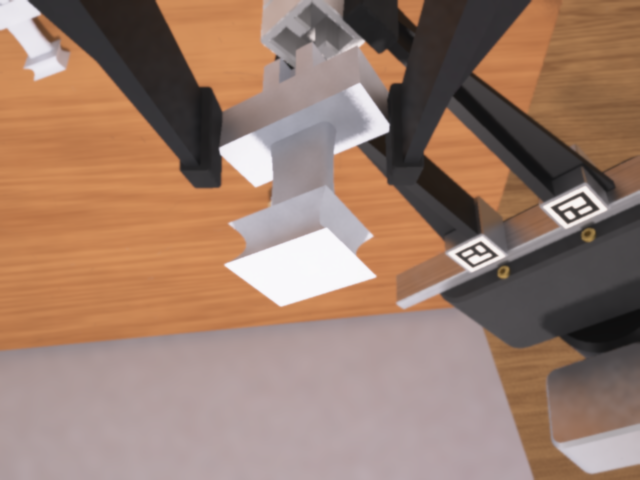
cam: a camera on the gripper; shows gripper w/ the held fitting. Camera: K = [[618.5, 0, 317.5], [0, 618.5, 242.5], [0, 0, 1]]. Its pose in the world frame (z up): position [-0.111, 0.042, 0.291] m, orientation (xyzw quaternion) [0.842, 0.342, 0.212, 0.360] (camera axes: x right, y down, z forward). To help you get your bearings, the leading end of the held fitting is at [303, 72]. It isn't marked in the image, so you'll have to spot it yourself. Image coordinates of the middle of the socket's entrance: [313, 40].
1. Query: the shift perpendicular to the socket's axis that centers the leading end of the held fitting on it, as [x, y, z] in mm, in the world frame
[-0.8, 4.2, 0.6]
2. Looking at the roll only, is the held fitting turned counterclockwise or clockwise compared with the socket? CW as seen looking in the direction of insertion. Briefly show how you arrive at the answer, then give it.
Across its tip, its midline runs from [281, 83] to [326, 61]
Matched to the socket, that would run from [285, 87] to [322, 56]
So it's rolled about 15° clockwise
Final answer: clockwise
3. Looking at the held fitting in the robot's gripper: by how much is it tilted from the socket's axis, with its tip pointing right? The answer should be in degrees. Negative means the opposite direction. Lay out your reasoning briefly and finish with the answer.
Tip at [303, 72]
50 mm back along its center line: [302, 223]
If it were straight, that would be at [300, 221]
The difference has a component of 1.2 px right
At about 4.52 px/mm, that's 1.2 / 4.52 = 0.3 mm
Its tail end leans asin(0.3 / 50) = 0° that way
Final answer: 0
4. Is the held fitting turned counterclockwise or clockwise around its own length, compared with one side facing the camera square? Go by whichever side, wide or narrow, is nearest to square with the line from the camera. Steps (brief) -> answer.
Across its tip, its midline runs from [281, 83] to [326, 61]
Square to the camera, that would run from [276, 72] to [330, 72]
So it's rolled about 33° counterclockwise
Final answer: counterclockwise
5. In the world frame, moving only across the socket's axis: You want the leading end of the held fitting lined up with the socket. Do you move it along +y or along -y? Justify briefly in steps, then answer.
Move right ≈ 2.5 mm, along [0.69, 0.71, 0.11]
Move to the far side ≈ -3.5 mm, along [0.72, -0.68, -0.10]
y: 2.5 × 0.71 + -3.5 × -0.68 = 4.2 mm
Final answer: +y
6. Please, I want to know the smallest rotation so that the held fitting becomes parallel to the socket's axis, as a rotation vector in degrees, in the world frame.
[0, -1, 0]
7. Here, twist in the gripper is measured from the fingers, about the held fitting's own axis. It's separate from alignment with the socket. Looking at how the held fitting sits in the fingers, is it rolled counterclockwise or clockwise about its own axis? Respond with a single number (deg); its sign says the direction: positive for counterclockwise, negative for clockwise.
30
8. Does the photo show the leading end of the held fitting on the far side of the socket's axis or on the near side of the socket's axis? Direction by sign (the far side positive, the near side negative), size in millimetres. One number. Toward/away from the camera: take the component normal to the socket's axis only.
3.5
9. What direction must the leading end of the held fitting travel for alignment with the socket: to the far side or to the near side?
near side
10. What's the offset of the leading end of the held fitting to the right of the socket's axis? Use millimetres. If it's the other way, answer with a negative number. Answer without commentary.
-2.5
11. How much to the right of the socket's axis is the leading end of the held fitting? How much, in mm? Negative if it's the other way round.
-2.5
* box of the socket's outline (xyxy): [276, 4, 349, 73]
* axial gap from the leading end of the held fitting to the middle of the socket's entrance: 8.8 mm
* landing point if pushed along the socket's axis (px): [303, 51]
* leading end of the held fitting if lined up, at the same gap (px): [313, 62]
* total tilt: 1 degree
